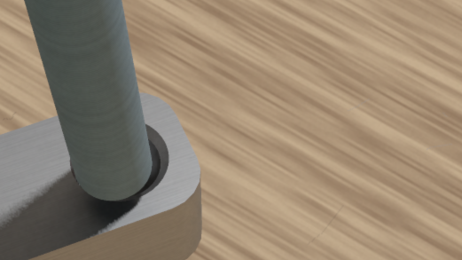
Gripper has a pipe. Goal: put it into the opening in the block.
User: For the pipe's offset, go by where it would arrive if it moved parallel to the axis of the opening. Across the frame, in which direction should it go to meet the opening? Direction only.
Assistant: right
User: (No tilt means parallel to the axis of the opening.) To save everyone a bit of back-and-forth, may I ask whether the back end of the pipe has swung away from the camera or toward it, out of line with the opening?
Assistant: Toward
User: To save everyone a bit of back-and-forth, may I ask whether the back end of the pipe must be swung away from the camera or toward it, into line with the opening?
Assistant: Away
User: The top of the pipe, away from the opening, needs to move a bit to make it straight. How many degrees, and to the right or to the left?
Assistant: 3.1° to the right
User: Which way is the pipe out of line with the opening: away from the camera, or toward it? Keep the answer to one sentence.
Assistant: It is out of line toward the camera.
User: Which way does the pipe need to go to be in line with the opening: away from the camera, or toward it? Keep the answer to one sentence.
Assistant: It needs to go away from the camera.
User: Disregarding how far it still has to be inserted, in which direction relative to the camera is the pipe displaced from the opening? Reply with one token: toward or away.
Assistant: toward
